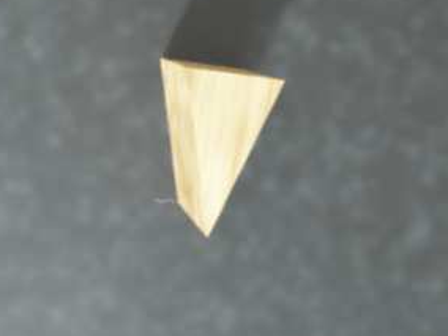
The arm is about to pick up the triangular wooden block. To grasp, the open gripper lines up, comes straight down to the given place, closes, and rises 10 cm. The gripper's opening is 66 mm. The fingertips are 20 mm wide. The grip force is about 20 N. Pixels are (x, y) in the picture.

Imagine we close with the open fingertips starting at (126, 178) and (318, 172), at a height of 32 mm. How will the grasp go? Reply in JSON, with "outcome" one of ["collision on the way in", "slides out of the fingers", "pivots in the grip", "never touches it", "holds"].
{"outcome": "holds"}
